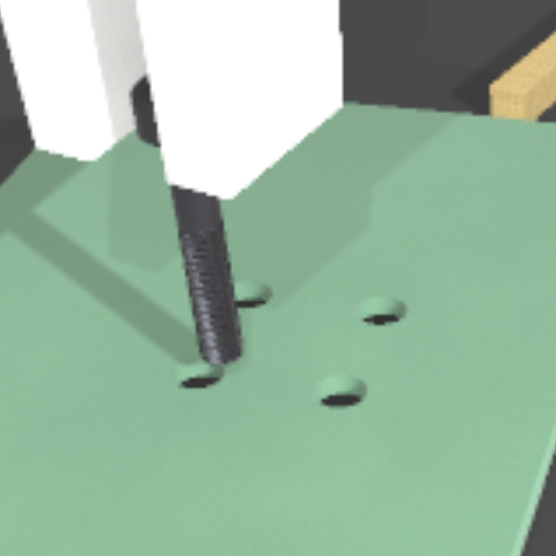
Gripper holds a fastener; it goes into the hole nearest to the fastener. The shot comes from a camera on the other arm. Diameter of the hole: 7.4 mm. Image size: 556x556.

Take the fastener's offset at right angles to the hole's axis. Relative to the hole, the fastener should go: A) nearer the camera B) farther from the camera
B

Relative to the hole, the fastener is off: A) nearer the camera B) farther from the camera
A

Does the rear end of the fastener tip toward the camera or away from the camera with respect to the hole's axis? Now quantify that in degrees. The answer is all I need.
toward, 3 deg

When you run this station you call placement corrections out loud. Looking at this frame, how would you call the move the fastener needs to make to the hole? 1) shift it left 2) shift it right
1

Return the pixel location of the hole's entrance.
(198, 373)

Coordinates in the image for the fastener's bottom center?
(222, 353)

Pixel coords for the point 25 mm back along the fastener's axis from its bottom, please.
(195, 196)

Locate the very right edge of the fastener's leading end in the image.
(243, 349)

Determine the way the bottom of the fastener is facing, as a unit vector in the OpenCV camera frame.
[0.07, 0.69, 0.72]

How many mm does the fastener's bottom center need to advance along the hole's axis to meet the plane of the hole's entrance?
4.3 mm

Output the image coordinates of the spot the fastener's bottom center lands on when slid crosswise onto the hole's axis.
(195, 347)

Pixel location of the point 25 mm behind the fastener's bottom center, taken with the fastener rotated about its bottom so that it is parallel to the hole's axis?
(204, 190)

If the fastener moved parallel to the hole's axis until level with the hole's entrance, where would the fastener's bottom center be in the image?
(225, 379)

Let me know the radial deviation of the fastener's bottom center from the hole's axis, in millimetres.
4.2 mm
